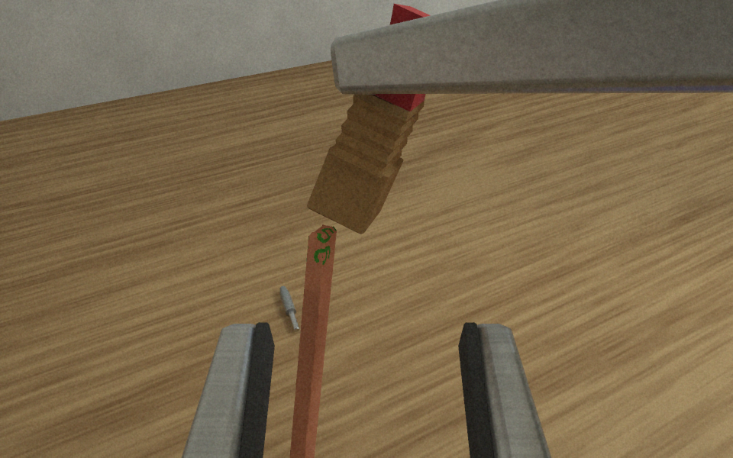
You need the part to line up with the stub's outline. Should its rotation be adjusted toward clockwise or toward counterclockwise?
It should be adjusted toward clockwise.

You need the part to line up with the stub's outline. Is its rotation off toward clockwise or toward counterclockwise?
It's off toward counterclockwise.

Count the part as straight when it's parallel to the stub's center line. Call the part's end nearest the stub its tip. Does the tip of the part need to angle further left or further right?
Further right

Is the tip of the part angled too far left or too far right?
Too far left

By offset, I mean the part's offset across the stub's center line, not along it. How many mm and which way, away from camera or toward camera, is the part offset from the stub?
2.9 mm away from the camera.

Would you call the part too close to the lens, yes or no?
No

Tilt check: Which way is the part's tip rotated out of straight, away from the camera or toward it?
The tip is rotated 8.6° away from the camera.

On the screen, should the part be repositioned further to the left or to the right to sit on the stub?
It should be repositioned further to the left.

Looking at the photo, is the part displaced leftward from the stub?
No
